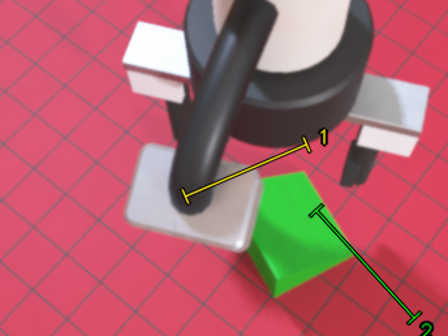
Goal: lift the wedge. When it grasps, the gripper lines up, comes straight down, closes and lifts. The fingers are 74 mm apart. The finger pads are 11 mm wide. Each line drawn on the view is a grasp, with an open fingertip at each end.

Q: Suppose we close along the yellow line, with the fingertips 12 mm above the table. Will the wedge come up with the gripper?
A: No.
